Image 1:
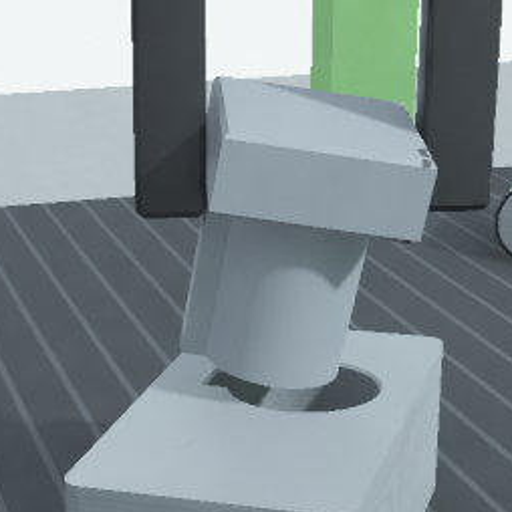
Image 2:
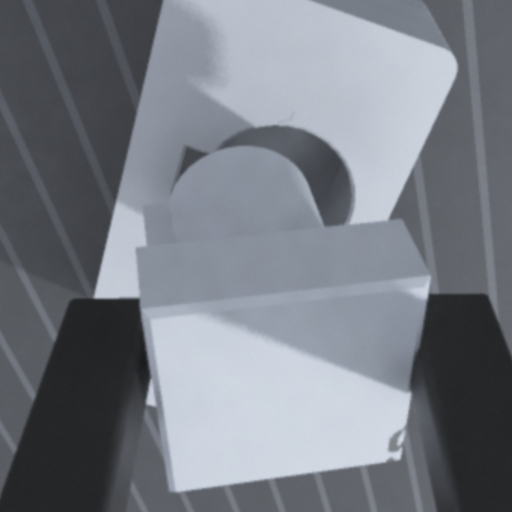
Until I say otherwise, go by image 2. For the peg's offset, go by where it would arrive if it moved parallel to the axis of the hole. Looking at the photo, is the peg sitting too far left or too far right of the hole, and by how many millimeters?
Too far left, 6.6 mm
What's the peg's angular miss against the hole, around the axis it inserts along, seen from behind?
19 degrees counterclockwise
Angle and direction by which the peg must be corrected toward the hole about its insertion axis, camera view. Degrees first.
19° clockwise
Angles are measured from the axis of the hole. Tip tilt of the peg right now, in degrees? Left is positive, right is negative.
+10°
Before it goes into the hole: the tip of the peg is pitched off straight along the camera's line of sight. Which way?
Toward the lens
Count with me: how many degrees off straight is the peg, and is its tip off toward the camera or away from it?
5 degrees, toward the camera.
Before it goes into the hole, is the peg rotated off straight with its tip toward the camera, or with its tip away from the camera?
It's rotated with its tip toward the camera.
